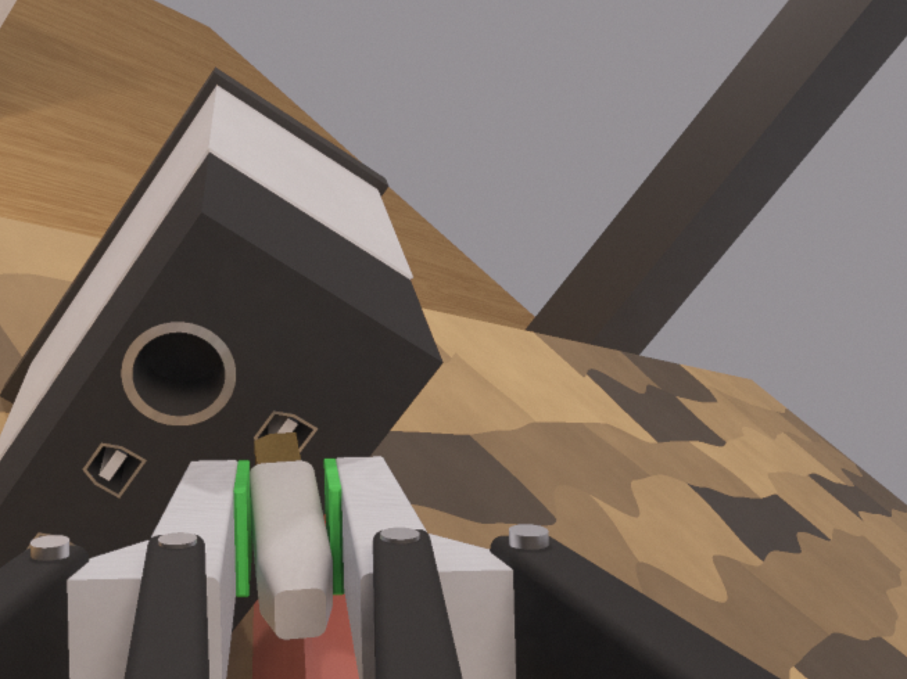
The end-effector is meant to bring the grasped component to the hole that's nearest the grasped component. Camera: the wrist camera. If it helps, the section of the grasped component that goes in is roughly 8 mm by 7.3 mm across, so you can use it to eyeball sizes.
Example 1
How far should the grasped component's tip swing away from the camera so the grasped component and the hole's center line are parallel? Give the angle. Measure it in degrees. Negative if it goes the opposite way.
3
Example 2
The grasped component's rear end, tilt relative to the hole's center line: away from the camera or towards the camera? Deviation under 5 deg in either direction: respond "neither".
neither
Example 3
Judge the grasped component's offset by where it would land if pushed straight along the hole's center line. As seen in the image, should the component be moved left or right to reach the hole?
Right
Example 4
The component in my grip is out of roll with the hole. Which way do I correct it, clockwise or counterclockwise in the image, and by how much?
Clockwise, by 35°.
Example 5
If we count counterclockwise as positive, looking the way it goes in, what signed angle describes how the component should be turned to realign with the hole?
-35°
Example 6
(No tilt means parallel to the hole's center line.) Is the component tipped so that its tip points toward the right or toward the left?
Its tip points toward the left.
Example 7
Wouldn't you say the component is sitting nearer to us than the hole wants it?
Yes
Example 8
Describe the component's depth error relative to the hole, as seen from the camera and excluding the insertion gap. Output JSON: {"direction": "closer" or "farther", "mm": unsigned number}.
{"direction": "closer", "mm": 2.8}
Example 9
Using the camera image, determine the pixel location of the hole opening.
(283, 436)
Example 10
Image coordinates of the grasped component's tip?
(275, 452)
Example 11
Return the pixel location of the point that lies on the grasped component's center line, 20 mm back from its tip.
(286, 523)
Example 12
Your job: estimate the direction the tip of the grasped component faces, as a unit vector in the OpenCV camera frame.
[-0.08, -0.33, 0.94]
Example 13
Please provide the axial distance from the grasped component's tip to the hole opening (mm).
10.2 mm
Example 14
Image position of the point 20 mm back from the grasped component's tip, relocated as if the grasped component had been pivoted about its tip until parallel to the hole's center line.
(278, 518)
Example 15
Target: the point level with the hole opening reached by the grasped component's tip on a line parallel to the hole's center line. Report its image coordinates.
(273, 423)
